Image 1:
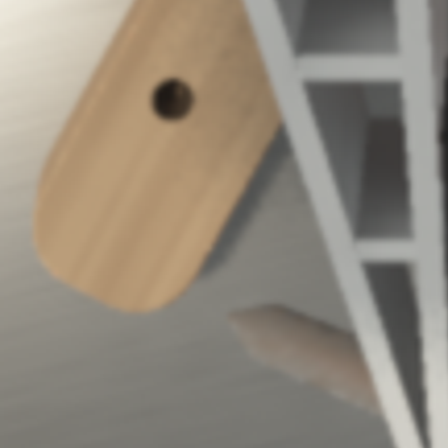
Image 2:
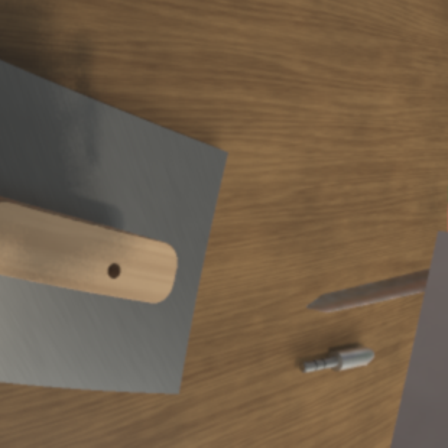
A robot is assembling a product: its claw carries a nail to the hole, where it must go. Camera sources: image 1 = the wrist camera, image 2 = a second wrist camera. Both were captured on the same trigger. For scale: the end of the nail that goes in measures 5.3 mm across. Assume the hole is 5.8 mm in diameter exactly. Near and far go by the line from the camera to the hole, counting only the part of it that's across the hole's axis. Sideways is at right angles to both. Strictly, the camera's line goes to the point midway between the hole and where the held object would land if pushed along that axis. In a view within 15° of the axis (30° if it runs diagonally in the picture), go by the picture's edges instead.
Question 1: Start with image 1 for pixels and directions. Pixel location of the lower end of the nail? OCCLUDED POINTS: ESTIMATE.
[231, 316]
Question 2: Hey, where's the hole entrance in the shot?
[172, 100]
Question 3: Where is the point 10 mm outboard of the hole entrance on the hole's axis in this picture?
[175, 107]
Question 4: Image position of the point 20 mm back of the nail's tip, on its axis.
[335, 360]
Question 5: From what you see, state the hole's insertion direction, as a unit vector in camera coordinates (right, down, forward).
[-0.23, -0.29, 0.93]
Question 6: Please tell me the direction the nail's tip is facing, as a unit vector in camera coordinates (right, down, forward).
[-0.57, -0.25, 0.78]
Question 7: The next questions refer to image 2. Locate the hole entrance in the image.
[114, 270]
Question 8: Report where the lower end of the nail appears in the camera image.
[307, 307]
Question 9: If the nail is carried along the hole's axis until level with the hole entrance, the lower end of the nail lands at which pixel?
[137, 256]
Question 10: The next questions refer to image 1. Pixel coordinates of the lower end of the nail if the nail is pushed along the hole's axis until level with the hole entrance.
[185, 182]
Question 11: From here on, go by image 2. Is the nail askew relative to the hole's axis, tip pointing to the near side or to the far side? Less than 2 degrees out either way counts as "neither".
Far side
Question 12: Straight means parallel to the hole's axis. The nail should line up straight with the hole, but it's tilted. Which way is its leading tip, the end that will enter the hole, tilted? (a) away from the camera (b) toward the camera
a
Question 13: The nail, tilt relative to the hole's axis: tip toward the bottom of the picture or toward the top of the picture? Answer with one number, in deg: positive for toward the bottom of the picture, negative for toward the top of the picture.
16.9
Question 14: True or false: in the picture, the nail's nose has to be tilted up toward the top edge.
True
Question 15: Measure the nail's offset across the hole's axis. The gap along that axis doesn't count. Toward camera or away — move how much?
8.2 mm toward the camera.
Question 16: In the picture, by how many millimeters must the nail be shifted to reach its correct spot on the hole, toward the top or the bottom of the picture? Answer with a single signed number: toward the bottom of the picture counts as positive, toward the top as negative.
+7.9 mm
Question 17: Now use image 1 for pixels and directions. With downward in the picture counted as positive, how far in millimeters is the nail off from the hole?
+11.3 mm
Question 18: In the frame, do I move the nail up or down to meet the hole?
up
